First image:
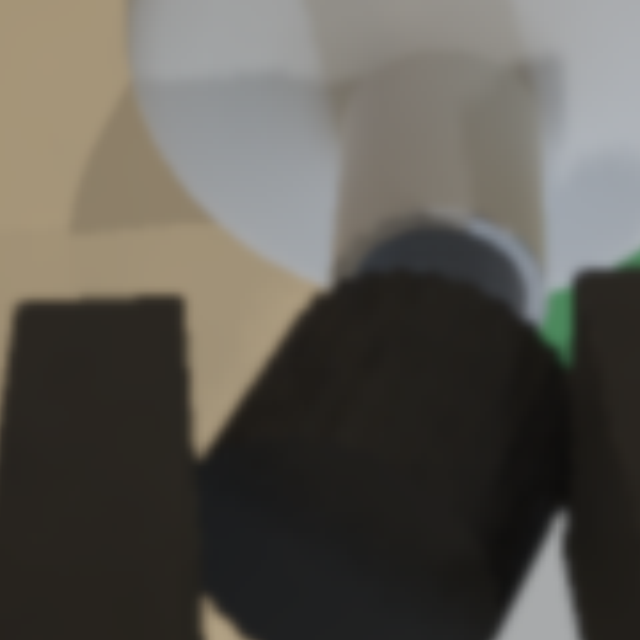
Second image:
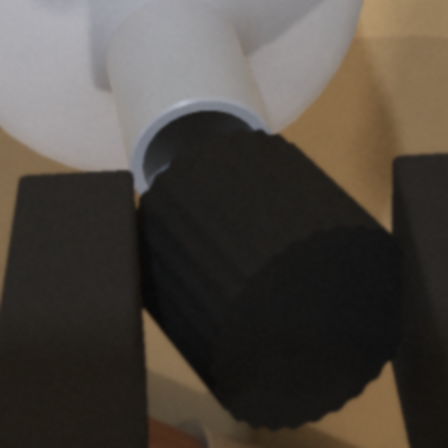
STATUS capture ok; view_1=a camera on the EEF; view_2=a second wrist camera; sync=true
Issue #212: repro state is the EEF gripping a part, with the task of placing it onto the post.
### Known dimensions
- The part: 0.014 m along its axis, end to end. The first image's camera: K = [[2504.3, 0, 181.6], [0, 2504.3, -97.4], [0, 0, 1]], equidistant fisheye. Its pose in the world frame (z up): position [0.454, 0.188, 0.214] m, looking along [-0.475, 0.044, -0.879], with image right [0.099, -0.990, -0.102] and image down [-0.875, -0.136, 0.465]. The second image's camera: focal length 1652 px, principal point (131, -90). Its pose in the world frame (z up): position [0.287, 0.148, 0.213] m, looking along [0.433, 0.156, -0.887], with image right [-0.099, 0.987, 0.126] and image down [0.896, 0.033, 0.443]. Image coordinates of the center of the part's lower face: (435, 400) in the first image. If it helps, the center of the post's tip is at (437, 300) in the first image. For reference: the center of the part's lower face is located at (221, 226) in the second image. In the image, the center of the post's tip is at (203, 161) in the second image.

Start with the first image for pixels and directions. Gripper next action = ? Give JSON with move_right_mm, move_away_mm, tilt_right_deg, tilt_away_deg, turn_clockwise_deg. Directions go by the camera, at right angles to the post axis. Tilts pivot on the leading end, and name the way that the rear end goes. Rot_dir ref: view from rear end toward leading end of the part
{"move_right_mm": -0.1, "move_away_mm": 0.0, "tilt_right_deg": 19, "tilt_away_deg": -1, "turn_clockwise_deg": 0}
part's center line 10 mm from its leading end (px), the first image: (367, 516)
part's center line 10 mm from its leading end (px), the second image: (285, 295)
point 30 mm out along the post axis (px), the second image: (273, 410)
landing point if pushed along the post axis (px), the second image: (202, 161)
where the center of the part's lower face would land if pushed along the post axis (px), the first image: (438, 300)
